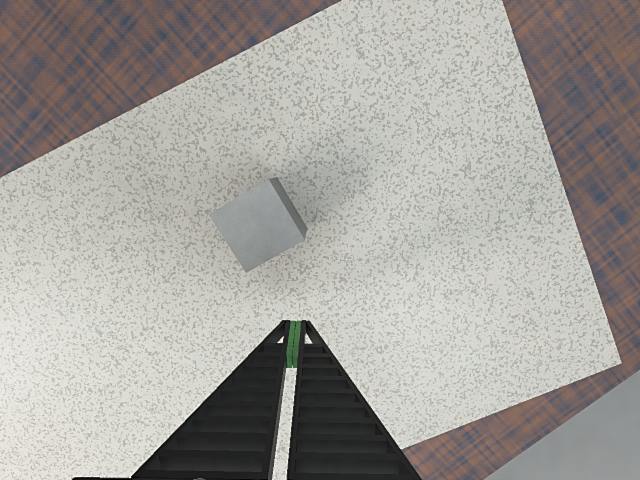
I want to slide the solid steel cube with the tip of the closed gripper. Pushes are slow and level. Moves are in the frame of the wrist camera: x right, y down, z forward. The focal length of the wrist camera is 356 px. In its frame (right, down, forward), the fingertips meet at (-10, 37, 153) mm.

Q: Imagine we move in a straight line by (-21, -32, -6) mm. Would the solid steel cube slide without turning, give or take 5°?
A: No.

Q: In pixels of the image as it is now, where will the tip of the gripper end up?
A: (243, 252)

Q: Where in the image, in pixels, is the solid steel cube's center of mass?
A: (262, 222)

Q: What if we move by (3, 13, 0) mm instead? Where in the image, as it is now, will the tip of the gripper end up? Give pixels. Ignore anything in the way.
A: (303, 356)

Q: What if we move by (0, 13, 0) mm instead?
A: (296, 356)

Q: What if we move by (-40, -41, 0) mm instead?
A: (203, 231)

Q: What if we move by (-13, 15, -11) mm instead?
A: (260, 370)
